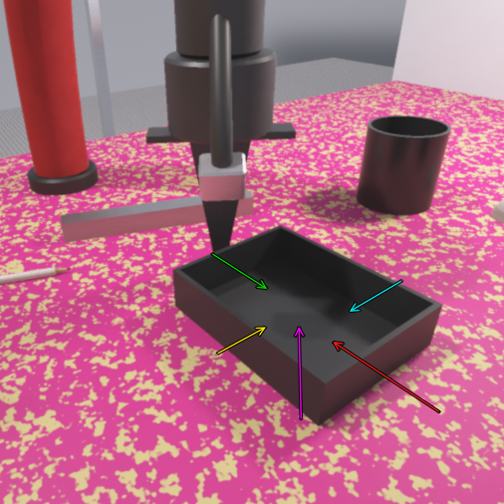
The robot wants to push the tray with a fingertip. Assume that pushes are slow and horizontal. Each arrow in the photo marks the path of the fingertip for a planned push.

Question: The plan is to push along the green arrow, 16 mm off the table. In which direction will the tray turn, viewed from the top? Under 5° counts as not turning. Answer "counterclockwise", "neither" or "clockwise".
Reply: neither

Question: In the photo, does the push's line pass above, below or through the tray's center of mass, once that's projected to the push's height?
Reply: Through it

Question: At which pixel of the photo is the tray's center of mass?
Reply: (294, 312)

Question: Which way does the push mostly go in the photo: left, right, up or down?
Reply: right

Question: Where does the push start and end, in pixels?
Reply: From (212, 253) to (265, 288)
